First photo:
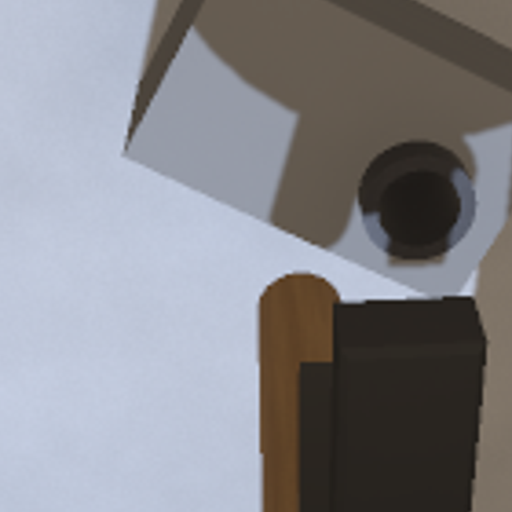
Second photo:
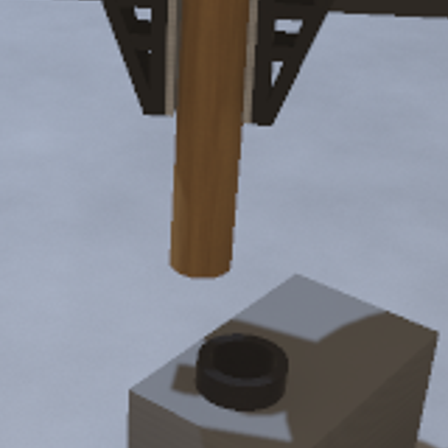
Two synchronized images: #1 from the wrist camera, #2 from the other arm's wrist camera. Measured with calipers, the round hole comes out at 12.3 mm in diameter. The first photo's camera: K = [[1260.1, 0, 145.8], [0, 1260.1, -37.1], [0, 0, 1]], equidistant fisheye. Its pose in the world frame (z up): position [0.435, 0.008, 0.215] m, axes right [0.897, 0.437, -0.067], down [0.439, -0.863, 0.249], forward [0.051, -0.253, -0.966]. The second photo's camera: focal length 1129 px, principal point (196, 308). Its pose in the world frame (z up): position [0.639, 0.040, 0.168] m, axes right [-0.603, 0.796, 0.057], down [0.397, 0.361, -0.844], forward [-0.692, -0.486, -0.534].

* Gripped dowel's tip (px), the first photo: (299, 309)
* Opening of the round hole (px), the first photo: (419, 209)
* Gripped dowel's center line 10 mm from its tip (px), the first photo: (302, 346)
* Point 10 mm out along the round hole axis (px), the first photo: (429, 240)
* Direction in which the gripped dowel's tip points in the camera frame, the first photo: [0.07, -0.25, 0.97]
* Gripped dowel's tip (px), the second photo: (200, 263)
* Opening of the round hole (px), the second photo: (242, 359)
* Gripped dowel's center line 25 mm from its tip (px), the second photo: (208, 143)
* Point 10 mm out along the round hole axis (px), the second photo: (247, 313)
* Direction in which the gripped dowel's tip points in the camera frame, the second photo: [-0.06, 0.84, 0.53]
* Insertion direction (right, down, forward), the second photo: [-0.06, 0.84, 0.53]
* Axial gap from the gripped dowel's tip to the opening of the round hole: 8.7 mm
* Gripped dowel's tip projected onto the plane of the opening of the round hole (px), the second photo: (197, 301)
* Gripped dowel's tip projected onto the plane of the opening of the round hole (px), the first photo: (297, 279)

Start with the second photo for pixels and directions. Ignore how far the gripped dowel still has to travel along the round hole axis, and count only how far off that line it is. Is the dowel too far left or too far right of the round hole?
left

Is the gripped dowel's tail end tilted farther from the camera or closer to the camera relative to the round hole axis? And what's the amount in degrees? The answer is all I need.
0°

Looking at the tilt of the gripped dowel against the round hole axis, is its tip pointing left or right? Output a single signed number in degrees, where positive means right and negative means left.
0

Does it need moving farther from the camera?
No.

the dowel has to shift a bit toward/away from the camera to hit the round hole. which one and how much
toward, 18.6 mm
